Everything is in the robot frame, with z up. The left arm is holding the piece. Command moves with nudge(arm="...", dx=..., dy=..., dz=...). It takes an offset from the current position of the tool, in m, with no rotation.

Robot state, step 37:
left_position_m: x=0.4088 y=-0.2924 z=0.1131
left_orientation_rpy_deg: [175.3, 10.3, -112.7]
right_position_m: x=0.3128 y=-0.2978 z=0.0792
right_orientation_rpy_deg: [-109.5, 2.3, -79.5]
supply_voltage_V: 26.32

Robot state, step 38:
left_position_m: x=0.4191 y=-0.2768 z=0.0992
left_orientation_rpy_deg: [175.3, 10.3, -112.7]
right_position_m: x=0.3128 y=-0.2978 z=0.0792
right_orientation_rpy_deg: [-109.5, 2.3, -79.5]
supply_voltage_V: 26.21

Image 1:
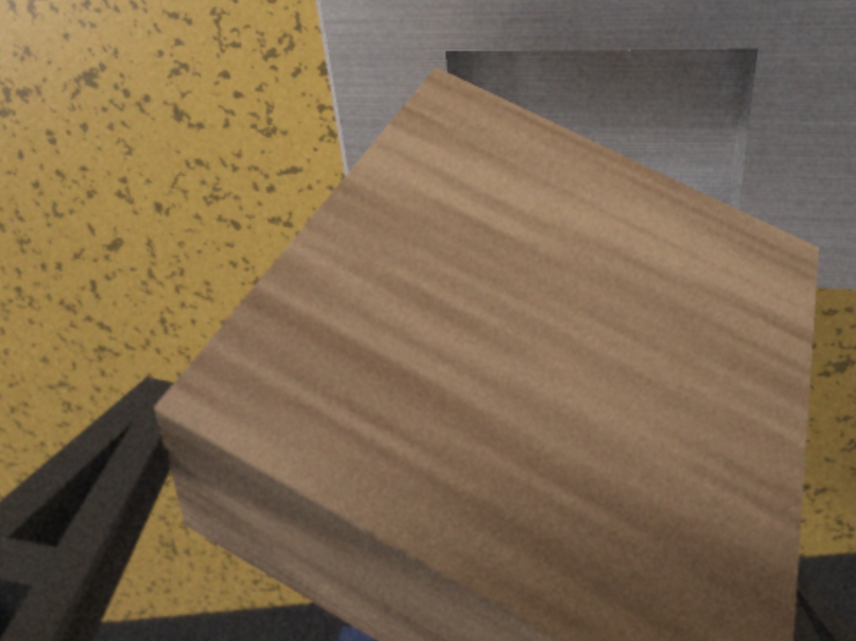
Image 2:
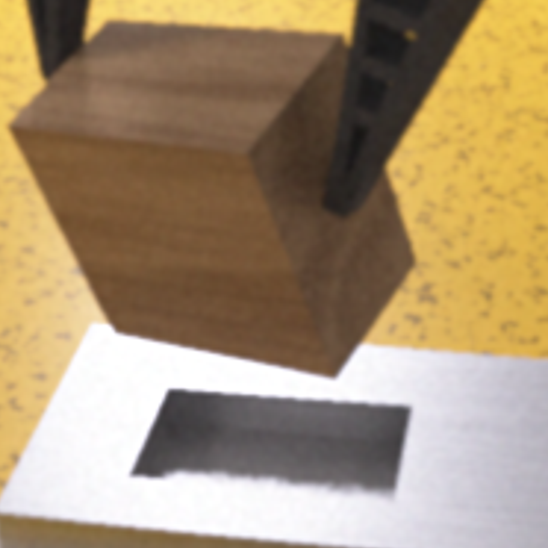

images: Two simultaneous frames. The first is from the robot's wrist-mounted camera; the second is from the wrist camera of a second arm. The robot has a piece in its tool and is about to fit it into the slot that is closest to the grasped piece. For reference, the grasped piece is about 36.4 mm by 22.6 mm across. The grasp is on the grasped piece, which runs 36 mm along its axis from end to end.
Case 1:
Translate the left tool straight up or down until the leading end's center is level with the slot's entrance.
nudge(arm="left", dx=0.0000, dy=0.0000, dz=-0.0228)
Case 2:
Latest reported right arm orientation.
[-109.5, 2.3, -79.5]
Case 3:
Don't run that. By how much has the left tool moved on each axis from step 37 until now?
x=0.0103 y=0.0156 z=-0.0139
